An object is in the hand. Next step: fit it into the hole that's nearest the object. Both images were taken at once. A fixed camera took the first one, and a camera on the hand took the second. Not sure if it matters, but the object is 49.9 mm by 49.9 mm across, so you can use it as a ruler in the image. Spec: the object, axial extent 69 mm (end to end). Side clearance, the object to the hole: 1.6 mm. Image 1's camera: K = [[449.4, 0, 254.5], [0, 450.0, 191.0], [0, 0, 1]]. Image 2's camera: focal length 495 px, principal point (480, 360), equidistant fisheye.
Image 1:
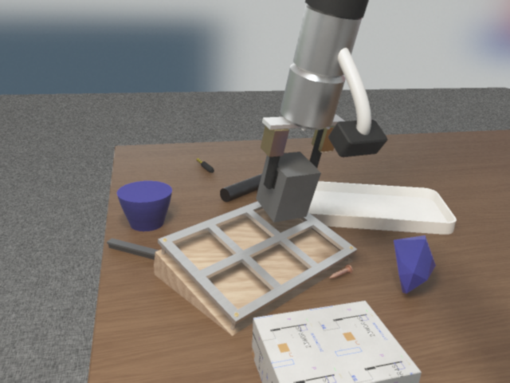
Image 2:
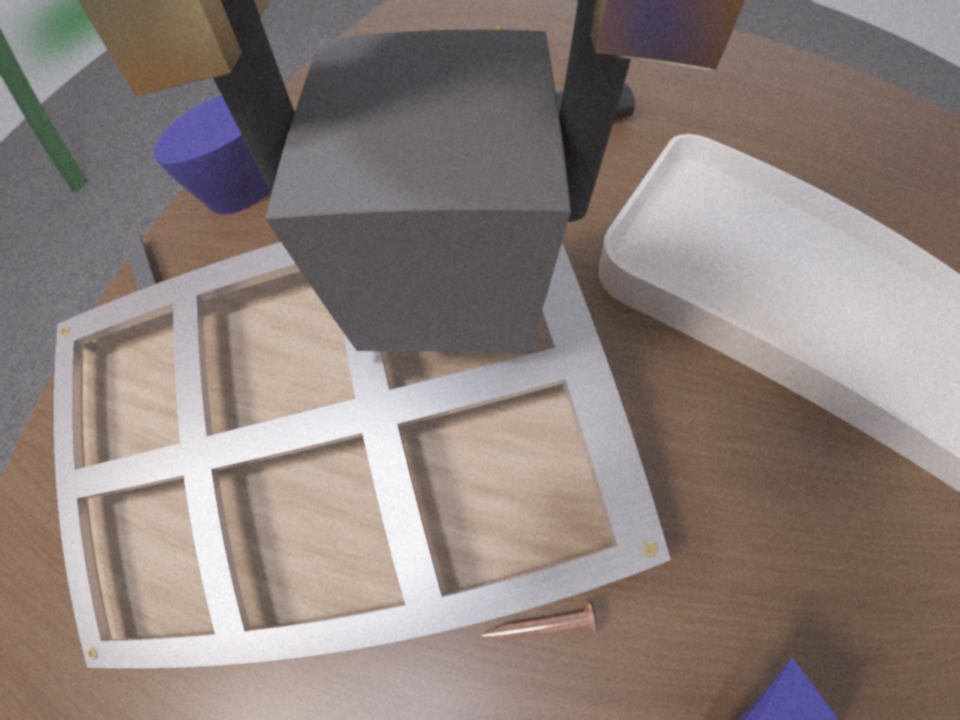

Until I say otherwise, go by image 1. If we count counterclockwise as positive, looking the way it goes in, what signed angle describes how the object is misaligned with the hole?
-15°
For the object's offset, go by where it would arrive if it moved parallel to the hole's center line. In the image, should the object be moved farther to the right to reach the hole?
Yes
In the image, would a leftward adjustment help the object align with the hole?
No
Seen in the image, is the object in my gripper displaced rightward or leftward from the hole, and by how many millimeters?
Leftward, 1.8 mm
